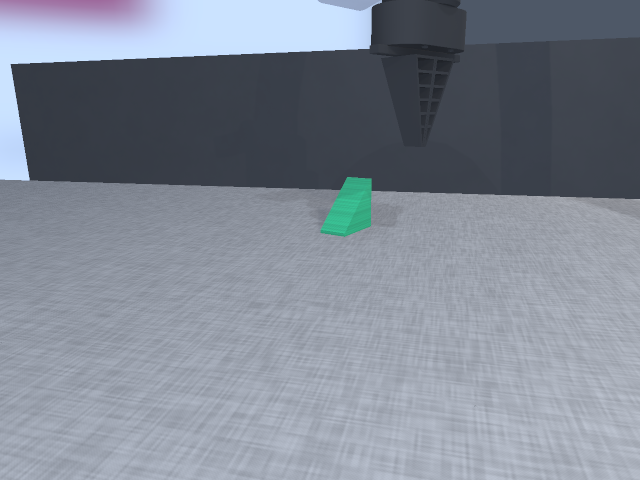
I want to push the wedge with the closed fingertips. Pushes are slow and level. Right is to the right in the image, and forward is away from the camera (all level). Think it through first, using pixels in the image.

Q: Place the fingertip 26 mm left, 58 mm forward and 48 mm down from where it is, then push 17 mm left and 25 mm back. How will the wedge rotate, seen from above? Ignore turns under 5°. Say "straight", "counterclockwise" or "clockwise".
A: Center of mass: (350, 211)
Path: (374, 193) to (358, 197)
Looking along the push, its line passes 7 mm left of the center of mass.
Pushing on the left turns it clockwise.
Answer: clockwise
